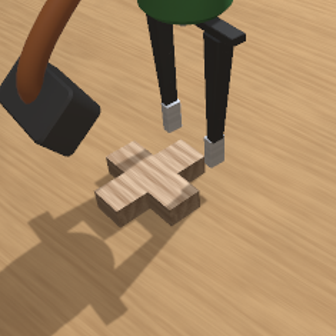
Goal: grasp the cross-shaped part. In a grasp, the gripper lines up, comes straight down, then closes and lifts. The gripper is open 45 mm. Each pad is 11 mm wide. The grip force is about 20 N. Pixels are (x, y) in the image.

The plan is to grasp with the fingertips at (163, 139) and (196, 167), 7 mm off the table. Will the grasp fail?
Yes.
